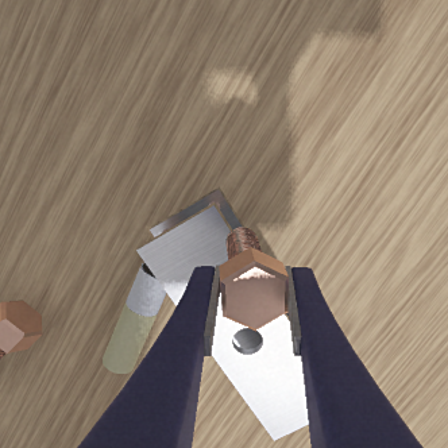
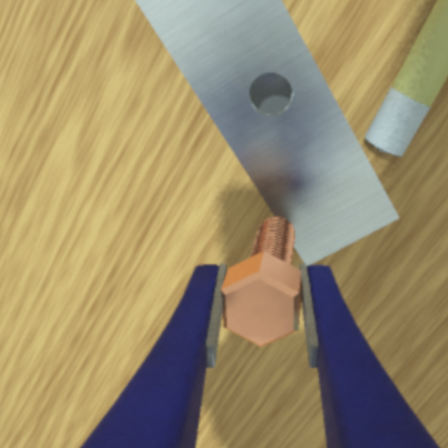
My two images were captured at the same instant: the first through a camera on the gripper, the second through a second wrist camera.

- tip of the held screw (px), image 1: (241, 241)
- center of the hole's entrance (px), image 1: (247, 341)
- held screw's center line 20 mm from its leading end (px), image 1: (247, 262)
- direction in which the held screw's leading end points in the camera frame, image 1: [-0.13, -0.34, 0.93]
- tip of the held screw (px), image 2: (276, 232)
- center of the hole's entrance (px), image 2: (270, 94)
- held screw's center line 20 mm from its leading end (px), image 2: (270, 262)
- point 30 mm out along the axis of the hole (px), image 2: (271, 119)
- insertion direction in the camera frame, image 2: [-0.02, -0.42, 0.91]
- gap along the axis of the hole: 2.0 mm
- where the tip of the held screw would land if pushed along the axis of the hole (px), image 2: (276, 230)
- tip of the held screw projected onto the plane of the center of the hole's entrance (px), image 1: (242, 240)

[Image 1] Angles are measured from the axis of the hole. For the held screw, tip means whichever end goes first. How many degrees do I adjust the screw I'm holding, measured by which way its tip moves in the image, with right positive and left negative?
6°

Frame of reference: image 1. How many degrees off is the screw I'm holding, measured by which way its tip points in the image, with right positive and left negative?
-6°

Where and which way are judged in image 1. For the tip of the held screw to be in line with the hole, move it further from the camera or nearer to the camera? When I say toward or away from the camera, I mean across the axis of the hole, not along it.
further

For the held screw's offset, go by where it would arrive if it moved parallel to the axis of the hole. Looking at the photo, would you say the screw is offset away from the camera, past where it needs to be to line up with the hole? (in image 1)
No
